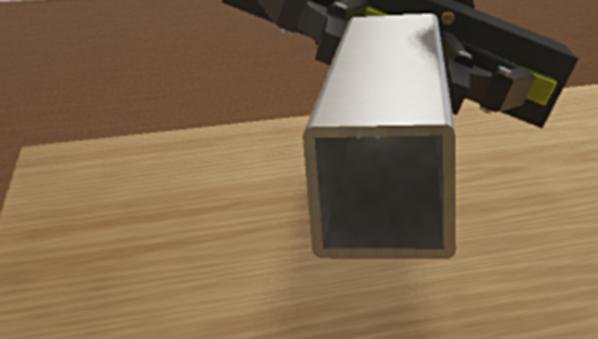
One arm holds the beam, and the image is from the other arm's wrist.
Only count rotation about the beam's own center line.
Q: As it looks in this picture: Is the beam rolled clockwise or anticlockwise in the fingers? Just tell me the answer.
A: anticlockwise
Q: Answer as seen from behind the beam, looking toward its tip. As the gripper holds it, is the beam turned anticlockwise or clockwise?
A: clockwise
